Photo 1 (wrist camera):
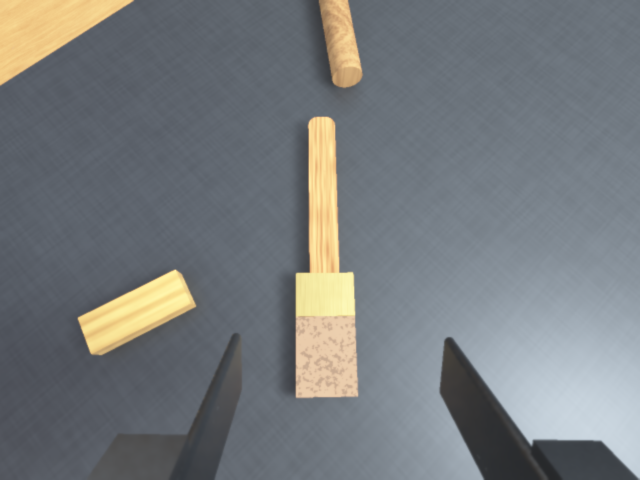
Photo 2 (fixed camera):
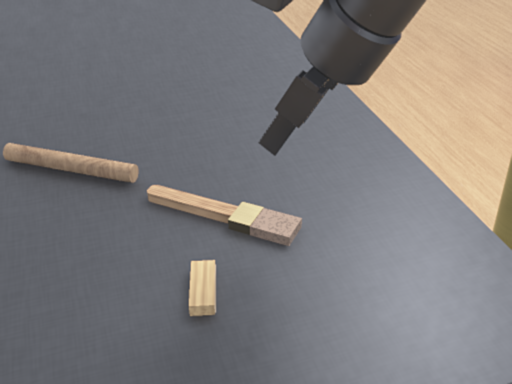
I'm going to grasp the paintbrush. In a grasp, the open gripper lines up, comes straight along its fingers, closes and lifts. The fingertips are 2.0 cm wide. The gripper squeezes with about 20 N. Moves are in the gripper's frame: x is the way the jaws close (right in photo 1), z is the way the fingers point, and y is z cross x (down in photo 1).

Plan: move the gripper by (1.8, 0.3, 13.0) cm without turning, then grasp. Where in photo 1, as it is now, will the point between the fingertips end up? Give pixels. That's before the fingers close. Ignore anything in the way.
(357, 262)

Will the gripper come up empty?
Yes

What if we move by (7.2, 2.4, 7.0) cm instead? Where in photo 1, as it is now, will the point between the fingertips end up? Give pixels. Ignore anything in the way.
(476, 337)

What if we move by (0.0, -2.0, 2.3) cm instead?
(339, 279)
